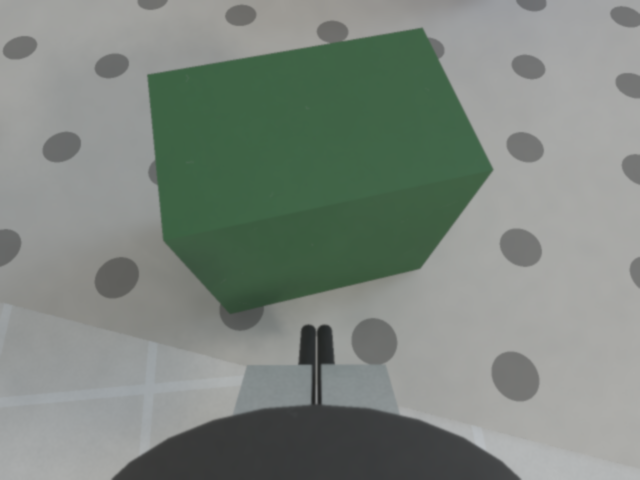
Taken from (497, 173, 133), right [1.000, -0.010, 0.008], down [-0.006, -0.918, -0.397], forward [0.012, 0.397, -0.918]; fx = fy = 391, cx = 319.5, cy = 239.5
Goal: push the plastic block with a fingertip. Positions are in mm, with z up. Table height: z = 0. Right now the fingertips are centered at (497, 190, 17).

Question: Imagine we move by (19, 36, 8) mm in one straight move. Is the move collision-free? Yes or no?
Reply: No

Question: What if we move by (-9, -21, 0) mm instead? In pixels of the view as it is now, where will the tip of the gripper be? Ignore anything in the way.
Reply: (283, 429)

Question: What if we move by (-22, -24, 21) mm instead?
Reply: (217, 449)

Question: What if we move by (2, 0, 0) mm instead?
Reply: (323, 347)
